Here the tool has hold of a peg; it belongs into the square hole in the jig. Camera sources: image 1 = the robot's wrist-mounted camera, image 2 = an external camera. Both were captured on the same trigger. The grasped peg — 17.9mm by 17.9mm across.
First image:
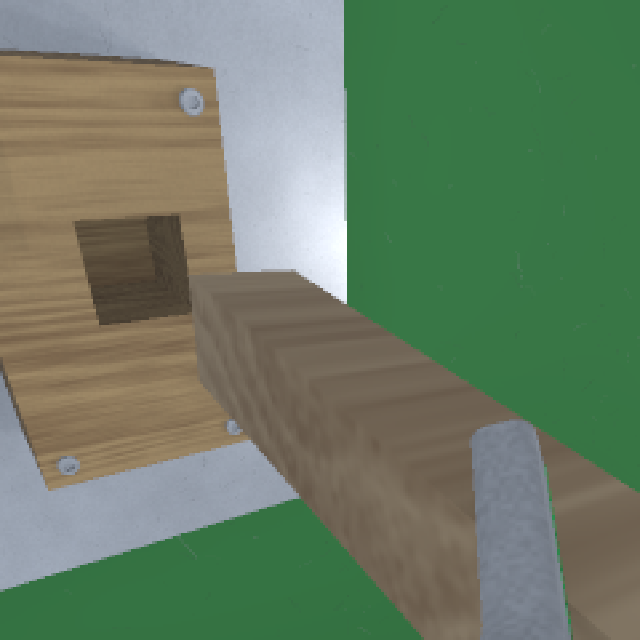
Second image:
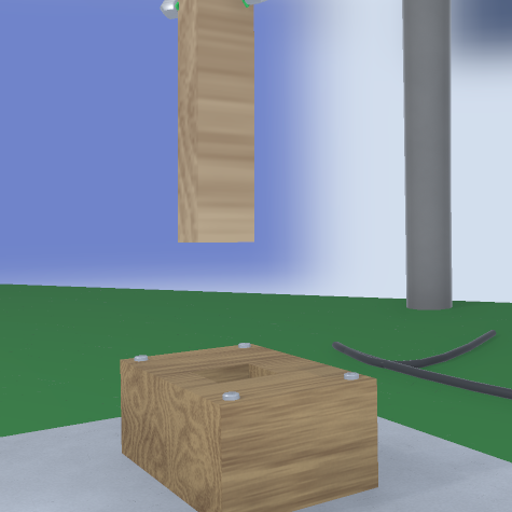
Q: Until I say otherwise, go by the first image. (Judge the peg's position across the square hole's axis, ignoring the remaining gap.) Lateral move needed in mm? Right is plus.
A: -6.1 mm
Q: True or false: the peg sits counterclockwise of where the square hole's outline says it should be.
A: False.
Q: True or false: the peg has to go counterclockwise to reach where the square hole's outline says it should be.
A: True.
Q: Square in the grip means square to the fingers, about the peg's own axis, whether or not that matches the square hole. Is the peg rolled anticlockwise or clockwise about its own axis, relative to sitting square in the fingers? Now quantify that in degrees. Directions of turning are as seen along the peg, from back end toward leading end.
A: 30.2° clockwise
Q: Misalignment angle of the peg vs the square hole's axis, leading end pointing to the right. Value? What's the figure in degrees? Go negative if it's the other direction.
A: 1.3
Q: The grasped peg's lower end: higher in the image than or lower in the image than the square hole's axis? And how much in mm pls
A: 0.2 mm higher
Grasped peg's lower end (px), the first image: (245, 325)
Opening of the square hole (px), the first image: (139, 271)
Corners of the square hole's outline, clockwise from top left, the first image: (72, 221), (179, 214), (194, 313), (99, 326)
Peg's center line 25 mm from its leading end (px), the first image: (310, 382)
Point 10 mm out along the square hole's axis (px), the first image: (154, 284)
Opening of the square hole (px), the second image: (234, 372)
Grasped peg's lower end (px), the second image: (215, 242)
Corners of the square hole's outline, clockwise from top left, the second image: (190, 371), (248, 363), (278, 373), (218, 383)
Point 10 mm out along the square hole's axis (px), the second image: (233, 341)
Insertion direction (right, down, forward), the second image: [0.01, 1.00, 0.00]
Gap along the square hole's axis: 41.4 mm
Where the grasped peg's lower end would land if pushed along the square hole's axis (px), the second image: (217, 375)
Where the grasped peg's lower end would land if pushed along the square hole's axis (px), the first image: (167, 264)
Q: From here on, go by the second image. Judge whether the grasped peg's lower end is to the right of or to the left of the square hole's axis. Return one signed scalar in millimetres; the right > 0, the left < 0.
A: -5.2
